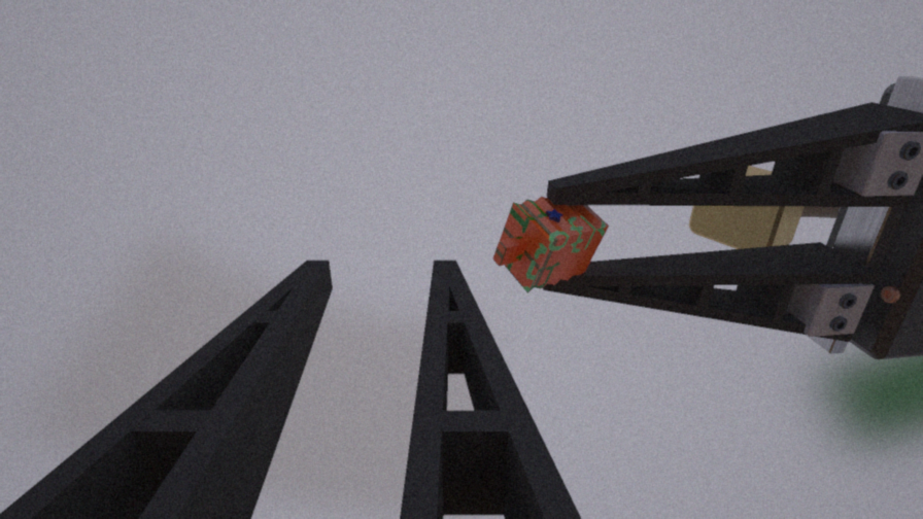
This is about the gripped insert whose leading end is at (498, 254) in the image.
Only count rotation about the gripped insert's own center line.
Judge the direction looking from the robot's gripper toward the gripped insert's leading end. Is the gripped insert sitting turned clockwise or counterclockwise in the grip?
Counterclockwise
